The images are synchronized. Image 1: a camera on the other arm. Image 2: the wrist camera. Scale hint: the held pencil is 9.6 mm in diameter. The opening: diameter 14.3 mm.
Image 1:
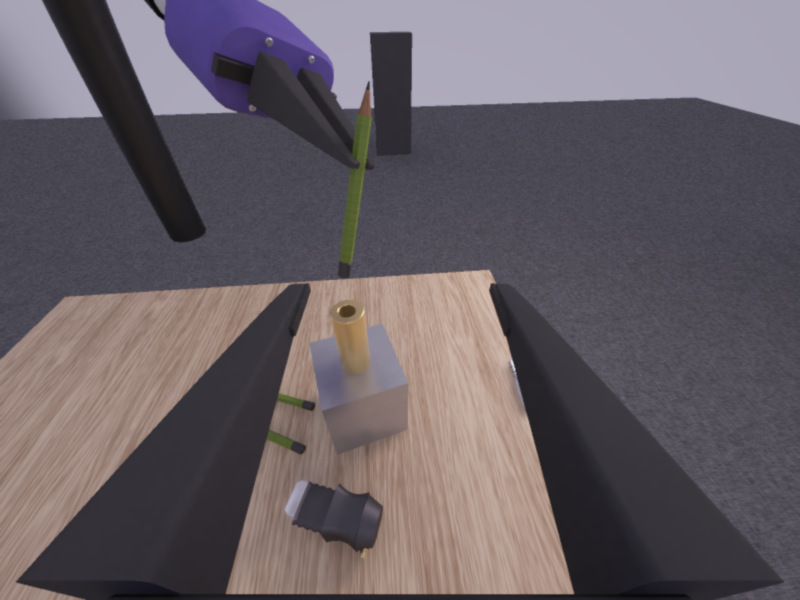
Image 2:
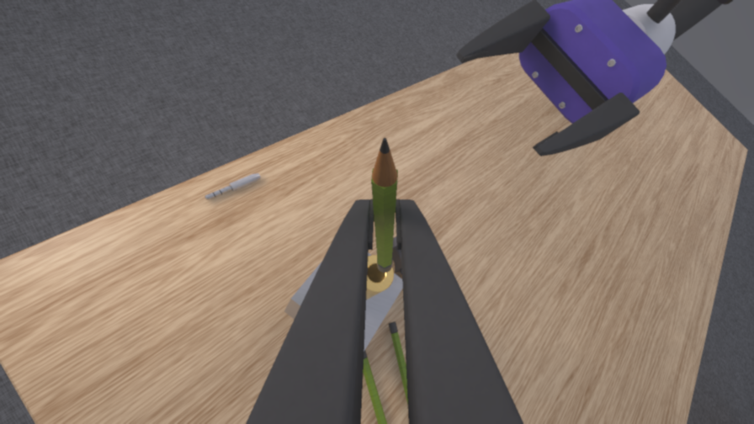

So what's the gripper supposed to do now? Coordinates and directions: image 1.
Tilt the held pencil's tail end 15.1 deg left and 13.4 deg to the near side, pivoting on its leading end. Move the held pencil 2 mm left and 5 mm to the near side. Then guide it straight in.
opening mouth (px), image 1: (347, 310)
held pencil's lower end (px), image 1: (343, 276)
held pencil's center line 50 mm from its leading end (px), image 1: (352, 210)
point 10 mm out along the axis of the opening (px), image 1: (345, 301)
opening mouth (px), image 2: (376, 272)
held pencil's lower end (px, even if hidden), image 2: (384, 265)
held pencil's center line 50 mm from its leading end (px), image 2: (384, 238)
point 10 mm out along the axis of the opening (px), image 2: (381, 269)
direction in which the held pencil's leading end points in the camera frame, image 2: [0.00, 0.43, 0.90]
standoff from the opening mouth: 31 mm
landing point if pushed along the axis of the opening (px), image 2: (370, 276)
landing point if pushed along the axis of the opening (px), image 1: (348, 305)
